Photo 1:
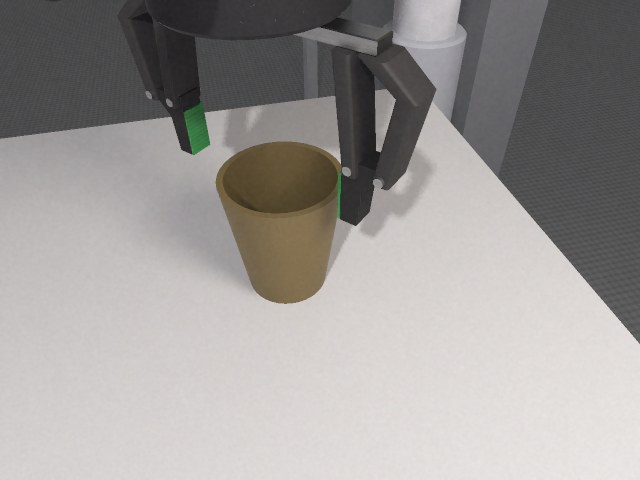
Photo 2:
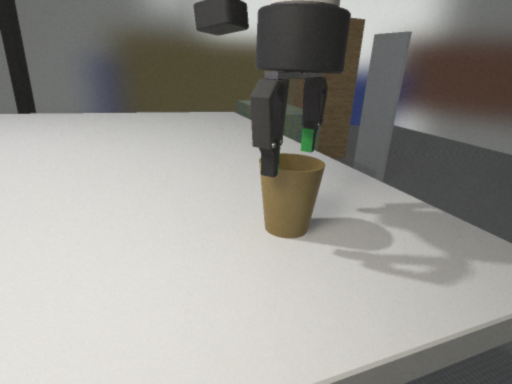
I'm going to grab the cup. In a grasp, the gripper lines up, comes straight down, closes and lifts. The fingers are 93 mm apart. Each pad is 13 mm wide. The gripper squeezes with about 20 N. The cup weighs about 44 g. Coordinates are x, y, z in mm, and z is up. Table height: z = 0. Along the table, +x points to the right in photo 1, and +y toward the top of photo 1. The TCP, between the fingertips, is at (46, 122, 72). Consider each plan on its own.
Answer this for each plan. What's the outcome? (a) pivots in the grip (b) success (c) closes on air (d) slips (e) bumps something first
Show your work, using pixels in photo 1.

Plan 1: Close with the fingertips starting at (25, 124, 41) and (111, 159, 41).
Open fingertips: (234, 220) and (383, 182)
Their height above the table: 41 mm
Way in: a finger hits the cup at (225, 172).
Answer: e

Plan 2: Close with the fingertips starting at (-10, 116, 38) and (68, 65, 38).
Open fingertips: (170, 235) and (310, 306)
Their height above the table: 38 mm
Way in: clear.
The fingers overlap it by 36 mm from their tips.
They meet a corner or a slope.
That's too steep for friction to hold.
Answer: d

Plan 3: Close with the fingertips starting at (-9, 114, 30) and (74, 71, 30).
Open fingertips: (175, 248) and (323, 307)
Their height above the table: 30 mm
Way in: clear.
The fingers overlap it by 44 mm from their tips.
They meet a corner or a slope.
That's too steep for friction to hold.
Answer: d

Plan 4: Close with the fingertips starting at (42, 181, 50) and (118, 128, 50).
Open fingertips: (270, 150) and (403, 203)
Their height above the table: 50 mm
Way in: clear.
Between the pads: nothing. They close 4 mm to the side of it.
Answer: c

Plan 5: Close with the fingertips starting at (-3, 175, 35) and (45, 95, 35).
Open fingertips: (202, 177) and (268, 266)
Their height above the table: 35 mm
Way in: a finger hits the cup at (250, 215).
Answer: e

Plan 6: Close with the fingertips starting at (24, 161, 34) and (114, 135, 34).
Open fingertips: (242, 191) and (391, 217)
Their height above the table: 34 mm
Way in: clear.
The fingers overlap it by 40 mm from their tips.
They meet a corner or a slope.
That's too steep for friction to hold.
Answer: d
